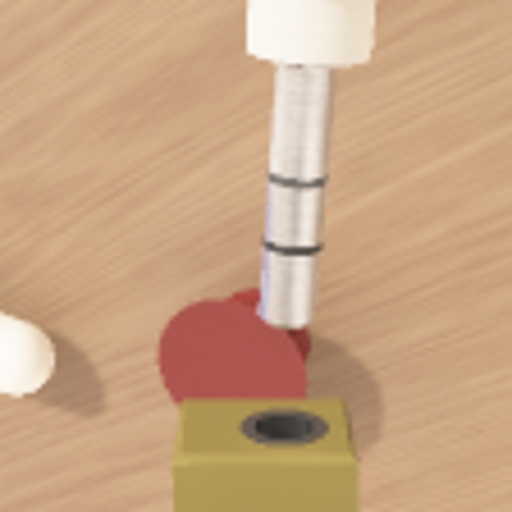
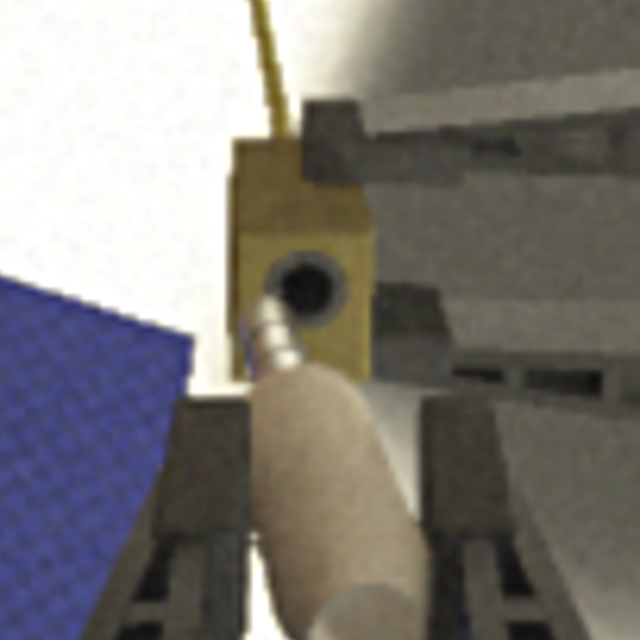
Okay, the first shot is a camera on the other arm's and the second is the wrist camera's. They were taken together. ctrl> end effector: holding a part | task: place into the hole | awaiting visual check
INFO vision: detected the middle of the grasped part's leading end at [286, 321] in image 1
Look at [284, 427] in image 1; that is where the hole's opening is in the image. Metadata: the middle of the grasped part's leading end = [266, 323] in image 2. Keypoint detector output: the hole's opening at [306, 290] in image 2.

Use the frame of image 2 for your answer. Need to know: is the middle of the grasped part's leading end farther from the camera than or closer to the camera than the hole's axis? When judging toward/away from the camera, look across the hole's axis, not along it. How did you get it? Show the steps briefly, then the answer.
Image 2: leading end at [266, 323], hole at [306, 290]
Image 1: leading end at [286, 321], hole at [284, 427]
Let g be the gap along the axis, d the offset away from image 2's camera, and s the offset to the right in image 2
s ≈ -4.9 mm
In image 2 it looks 2.9 mm out along the axis: 0.37 g + 0.93 d + 0.03 s = 2.9
In image 1 it looks 11.8 mm out along the axis: 0.91 g - 0.07 d - 0.41 s = 11.8
Solving: g = 10.7 mm, d = -1.0 mm
Answer: closer

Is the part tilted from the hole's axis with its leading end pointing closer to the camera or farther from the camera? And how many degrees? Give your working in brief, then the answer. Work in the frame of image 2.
If it were straight, the part would be seen about 23° from end-on
It's seen about 20° from end-on
Its rear end leans 23 - 20 = 3° closer to the camera, so its leading end points farther from the camera
Answer: farther, 3 degrees

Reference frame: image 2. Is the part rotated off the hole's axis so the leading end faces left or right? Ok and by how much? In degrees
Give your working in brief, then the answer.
Leading end at [266, 323]
50 mm back along its center line: [331, 525]
If it were straight, that would be at [286, 563]
The difference has a component of 49.6 px right
At about 12.35 px/mm, that's 49.6 / 12.35 = 4.0 mm
Its rear end leans asin(4.0 / 50) = 5° that way, so its leading end points left
Answer: left, 5 degrees

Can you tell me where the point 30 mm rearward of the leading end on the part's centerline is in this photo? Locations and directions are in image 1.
[308, 52]

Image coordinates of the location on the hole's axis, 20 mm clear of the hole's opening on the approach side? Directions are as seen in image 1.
[285, 253]

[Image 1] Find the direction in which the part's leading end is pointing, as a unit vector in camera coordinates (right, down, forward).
[-0.07, 0.91, 0.40]

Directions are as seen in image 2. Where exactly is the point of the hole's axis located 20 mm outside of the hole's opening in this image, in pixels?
[316, 361]

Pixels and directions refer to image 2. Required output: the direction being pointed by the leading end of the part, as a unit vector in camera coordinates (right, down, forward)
[-0.16, -0.19, 0.97]

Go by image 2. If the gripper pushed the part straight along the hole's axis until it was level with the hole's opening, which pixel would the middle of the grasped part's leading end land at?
[263, 287]

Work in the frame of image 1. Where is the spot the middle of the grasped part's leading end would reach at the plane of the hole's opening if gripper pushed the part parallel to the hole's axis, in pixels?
[285, 409]

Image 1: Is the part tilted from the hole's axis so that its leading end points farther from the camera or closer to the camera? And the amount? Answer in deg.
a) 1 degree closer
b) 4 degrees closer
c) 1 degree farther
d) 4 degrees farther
d
